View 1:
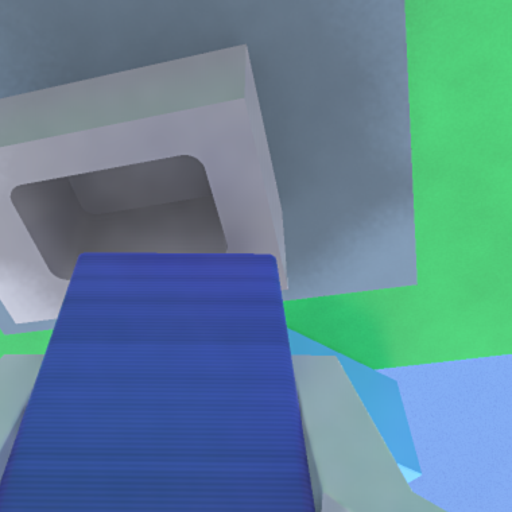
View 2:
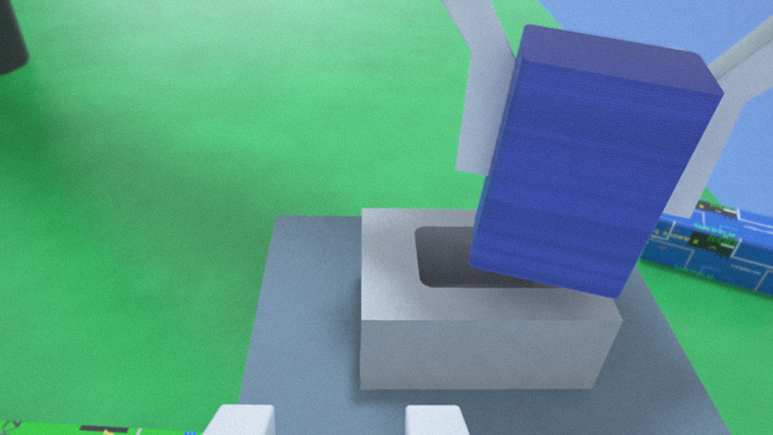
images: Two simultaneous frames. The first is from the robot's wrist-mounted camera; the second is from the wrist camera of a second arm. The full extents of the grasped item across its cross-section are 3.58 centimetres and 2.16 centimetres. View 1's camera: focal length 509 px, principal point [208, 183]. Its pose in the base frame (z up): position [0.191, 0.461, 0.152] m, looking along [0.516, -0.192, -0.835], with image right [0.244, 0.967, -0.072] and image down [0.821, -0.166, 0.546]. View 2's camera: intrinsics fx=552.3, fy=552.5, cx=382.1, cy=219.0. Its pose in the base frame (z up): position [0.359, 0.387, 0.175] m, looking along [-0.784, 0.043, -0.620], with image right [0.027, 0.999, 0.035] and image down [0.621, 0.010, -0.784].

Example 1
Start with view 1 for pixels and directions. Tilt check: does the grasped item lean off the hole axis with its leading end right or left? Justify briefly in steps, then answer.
Leading end at [178, 296]
30 mm back along its center line: [165, 452]
If it were straight, that would be at [152, 453]
The difference has a component of 12.0 px right
At about 7.12 px/mm, that's 12.0 / 7.12 = 1.7 mm
Its rear end leans asin(1.7 / 30) = 3° that way, so its leading end points left
Final answer: Left
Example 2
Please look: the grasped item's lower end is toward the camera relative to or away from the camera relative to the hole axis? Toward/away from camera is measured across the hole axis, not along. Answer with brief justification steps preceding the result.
View 1: leading end at [178, 296], hole at [120, 223]
View 2: leading end at [542, 254], hole at [487, 255]
Let g be the gap along the axis, d the offset away from view 1's camera, and s the offset to the right in view 1
s ≈ 14.4 mm
In view 1 it looks 9.6 mm out along the axis: 0.64 g + 0.76 d - 0.08 s = 9.6
In view 2 it looks 3.1 mm out along the axis: 0.76 g - 0.64 d - 0.12 s = 3.1
Solving: g = 10.7 mm, d = 5.1 mm
Final answer: Away
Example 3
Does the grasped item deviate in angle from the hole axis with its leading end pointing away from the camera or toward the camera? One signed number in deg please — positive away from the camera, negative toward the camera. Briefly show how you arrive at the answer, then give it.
Leading end at [178, 296]
30 mm back along its center line: [165, 452]
If it were straight, that would be at [152, 453]
The difference has a component of 3.6 px toward the camera
At about 3.92 px/mm, that's 3.6 / 3.92 = 0.9 mm
Its rear end leans asin(0.9 / 30) = 2° that way, so its leading end points away from the camera
Final answer: 2
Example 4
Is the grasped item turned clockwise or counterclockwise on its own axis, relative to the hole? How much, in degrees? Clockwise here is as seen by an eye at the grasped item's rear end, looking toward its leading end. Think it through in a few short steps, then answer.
Across its leading end, its midline runs from [84, 296] to [273, 297]
Matched to the hole, that would run from [90, 312] to [271, 280]
So it's rolled about 14° clockwise
Final answer: 14° clockwise
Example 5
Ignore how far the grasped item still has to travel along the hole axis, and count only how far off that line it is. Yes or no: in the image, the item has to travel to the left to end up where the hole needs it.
Yes
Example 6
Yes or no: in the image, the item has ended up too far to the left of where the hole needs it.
No
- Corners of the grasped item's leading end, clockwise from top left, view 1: [76, 252], [277, 253], [269, 336], [91, 335]
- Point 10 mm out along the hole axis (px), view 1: [108, 256]
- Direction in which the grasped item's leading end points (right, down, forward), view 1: [0.01, -0.53, 0.85]
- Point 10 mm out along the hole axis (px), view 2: [493, 227]
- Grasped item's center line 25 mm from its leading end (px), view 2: [573, 170]
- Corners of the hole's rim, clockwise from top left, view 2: [413, 226], [545, 227], [570, 288], [420, 287]
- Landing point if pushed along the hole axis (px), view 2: [533, 284]
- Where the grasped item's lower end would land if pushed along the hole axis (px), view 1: [185, 258]
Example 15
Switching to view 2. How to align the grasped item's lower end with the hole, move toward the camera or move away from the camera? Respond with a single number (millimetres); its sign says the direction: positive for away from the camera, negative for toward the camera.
7.0
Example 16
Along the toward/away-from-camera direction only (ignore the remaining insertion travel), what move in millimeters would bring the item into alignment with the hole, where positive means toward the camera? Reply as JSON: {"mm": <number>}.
{"mm": -7.0}
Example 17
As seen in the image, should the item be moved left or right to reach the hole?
Left
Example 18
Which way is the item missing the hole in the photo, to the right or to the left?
It's missing it to the right.
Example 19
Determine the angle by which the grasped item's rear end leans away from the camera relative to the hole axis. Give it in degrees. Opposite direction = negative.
1
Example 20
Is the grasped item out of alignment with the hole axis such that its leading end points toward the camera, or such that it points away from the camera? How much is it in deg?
1° toward
